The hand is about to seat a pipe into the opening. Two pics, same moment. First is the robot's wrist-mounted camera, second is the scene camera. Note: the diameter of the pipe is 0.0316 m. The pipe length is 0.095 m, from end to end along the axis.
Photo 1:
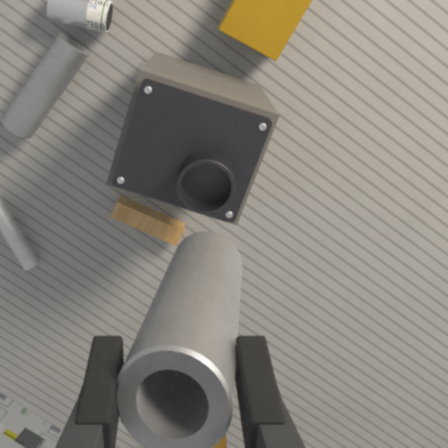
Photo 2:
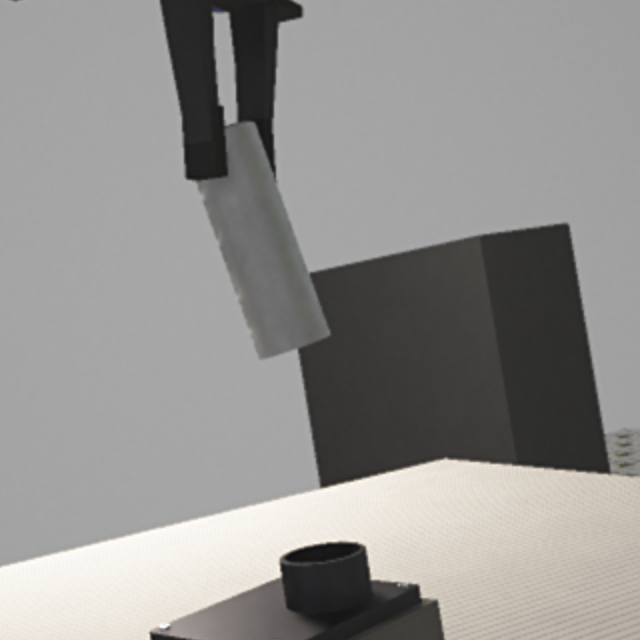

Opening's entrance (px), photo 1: [205, 187]
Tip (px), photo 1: [207, 264]
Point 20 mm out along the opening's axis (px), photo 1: [206, 200]
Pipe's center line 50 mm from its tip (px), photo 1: [193, 319]
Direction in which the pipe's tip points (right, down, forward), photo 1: [0.16, -0.12, 0.98]
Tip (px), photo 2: [294, 346]
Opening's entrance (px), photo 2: [322, 552]
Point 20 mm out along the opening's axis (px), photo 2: [314, 505]
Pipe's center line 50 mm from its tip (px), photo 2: [254, 234]
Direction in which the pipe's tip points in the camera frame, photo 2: [0.34, 0.94, 0.00]
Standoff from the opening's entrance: 8.66 cm
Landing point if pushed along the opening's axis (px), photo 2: [328, 552]
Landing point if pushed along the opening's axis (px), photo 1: [206, 191]
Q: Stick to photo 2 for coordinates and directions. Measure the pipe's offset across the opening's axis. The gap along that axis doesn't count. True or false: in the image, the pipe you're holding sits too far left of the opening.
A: False
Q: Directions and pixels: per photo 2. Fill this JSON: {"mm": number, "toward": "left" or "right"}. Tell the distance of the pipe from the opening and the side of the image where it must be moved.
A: {"mm": 2.6, "toward": "left"}
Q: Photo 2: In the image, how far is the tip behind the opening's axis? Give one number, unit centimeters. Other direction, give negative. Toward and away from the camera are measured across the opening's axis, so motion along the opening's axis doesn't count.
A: -0.09
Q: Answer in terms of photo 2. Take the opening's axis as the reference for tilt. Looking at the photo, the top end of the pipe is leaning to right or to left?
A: left
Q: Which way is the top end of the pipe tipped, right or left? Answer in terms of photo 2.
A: It's tipped left.
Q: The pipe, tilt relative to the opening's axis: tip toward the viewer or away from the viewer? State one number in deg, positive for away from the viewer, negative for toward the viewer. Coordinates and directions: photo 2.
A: 2
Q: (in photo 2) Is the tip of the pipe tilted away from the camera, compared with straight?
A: Yes
